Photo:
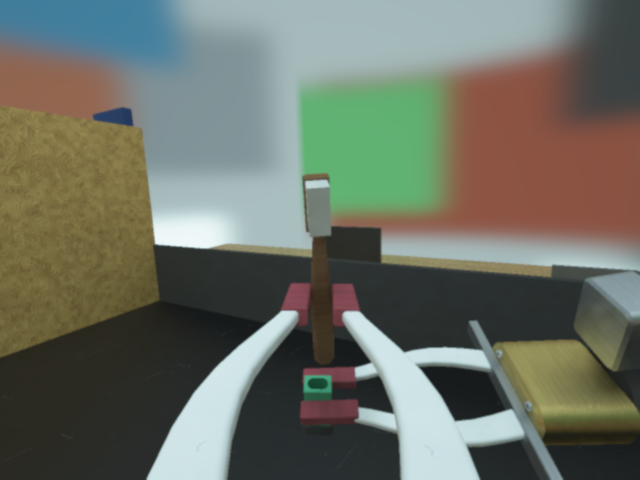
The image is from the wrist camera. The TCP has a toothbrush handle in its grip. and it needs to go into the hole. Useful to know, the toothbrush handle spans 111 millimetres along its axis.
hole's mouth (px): [317, 383]
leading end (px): [324, 361]
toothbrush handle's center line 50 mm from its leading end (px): [321, 292]
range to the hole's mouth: 21.0 cm
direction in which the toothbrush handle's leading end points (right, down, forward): [0.04, 0.88, 0.48]
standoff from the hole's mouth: 19.1 mm
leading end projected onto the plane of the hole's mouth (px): [324, 381]
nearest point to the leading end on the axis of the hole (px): [317, 363]
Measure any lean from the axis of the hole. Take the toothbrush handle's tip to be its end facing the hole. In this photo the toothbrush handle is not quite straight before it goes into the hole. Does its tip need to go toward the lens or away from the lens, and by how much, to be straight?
Away from the lens, 3°
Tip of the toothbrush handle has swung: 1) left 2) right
2
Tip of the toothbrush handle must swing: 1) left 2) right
1
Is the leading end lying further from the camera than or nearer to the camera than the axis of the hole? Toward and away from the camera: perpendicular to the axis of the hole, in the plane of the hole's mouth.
further
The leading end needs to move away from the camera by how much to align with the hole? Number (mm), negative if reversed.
-1.1
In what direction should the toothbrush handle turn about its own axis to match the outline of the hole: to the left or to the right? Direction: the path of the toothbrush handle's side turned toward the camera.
left
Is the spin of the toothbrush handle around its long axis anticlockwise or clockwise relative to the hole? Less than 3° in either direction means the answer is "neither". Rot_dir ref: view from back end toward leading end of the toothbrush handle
anticlockwise
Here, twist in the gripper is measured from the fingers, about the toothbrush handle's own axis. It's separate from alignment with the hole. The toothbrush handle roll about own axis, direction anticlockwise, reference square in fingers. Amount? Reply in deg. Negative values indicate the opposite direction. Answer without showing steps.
+7
